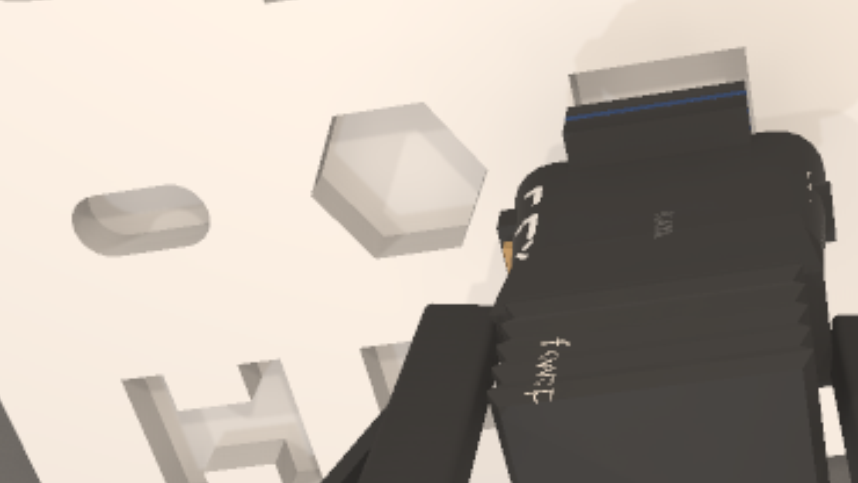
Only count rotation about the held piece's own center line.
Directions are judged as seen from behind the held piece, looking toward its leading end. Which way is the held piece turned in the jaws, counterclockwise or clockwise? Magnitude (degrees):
Counterclockwise, 10°

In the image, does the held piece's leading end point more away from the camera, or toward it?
Away
